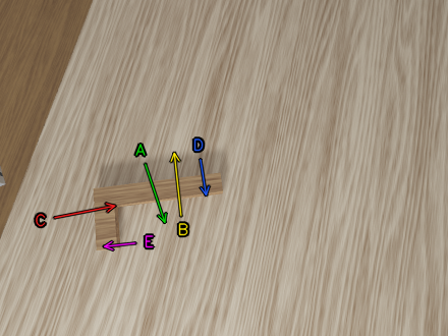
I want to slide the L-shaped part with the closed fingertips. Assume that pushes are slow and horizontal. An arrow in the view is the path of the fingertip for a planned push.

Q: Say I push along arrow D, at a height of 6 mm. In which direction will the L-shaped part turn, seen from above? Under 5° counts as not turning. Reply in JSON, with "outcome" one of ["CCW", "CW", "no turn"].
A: {"outcome": "CW"}
